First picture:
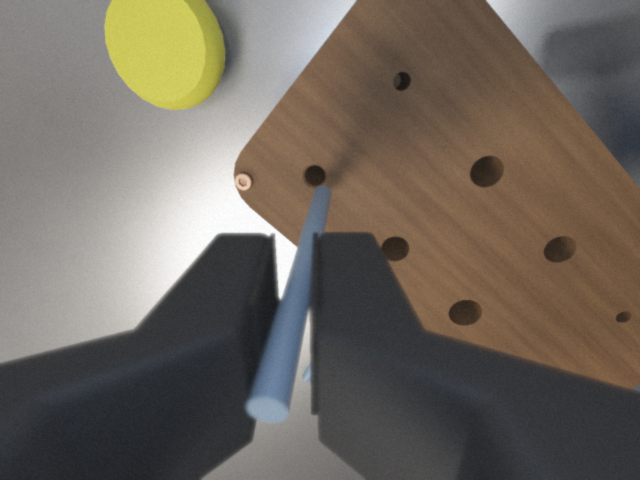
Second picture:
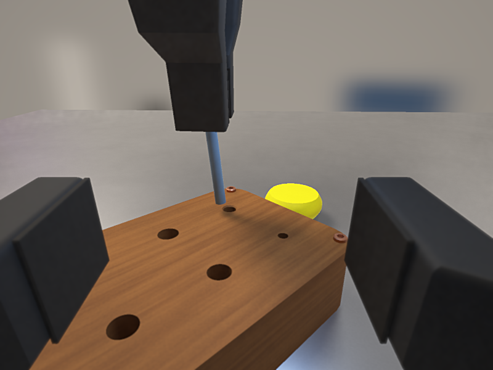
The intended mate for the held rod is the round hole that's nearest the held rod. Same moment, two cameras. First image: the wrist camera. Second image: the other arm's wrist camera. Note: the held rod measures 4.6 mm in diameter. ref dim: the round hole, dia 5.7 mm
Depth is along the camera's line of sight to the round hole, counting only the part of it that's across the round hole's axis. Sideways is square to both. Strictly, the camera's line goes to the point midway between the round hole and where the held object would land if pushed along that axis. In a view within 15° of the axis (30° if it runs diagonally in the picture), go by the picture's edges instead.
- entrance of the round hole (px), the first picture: (314, 176)
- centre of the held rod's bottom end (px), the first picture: (322, 193)
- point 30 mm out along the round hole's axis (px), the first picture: (293, 217)
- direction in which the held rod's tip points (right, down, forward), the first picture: [0.11, -0.51, 0.85]
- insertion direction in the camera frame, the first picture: [0.12, -0.43, 0.90]
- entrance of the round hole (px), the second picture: (229, 208)
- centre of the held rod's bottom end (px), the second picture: (220, 202)
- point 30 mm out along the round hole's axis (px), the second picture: (228, 142)
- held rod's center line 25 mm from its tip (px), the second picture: (213, 145)
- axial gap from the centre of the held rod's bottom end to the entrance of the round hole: 4.2 mm
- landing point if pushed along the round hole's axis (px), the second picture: (220, 210)
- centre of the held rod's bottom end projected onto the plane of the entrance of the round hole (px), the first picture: (324, 189)
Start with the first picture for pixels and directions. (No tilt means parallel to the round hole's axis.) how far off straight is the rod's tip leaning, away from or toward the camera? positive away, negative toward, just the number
-5°
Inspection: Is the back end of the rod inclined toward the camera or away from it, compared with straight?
The back end is inclined 5° away from the camera.
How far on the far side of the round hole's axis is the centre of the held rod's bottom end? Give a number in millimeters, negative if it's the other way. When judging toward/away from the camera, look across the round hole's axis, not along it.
2.2
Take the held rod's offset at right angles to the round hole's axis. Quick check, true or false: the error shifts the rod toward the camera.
False
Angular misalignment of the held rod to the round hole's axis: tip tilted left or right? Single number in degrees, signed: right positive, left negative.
-3
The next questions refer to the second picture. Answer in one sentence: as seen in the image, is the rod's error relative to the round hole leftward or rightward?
Its error is leftward.
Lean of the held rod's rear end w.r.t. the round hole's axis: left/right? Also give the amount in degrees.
left, 5°
